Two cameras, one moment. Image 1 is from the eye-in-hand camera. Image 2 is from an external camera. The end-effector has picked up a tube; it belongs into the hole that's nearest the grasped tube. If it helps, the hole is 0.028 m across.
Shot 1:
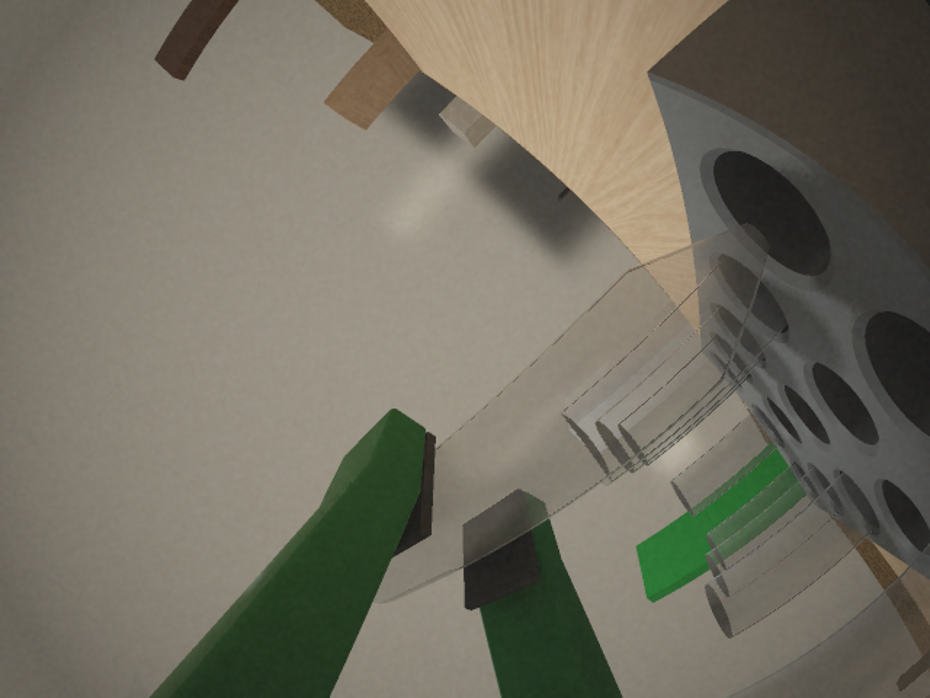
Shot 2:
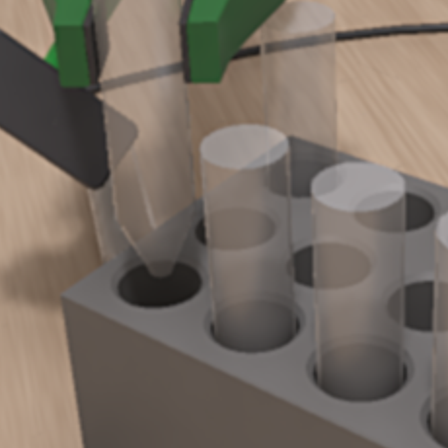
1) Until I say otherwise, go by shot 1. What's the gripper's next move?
It's lined up and straight, so slide it straight in.
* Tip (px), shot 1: (755, 237)
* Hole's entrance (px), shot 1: (764, 222)
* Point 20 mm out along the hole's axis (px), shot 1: (697, 296)
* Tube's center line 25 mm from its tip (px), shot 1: (667, 332)
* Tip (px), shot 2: (161, 271)
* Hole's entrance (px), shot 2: (159, 279)
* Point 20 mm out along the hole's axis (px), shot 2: (154, 228)
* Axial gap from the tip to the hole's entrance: 3.3 mm
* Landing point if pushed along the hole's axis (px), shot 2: (162, 279)
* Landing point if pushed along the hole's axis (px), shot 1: (765, 226)
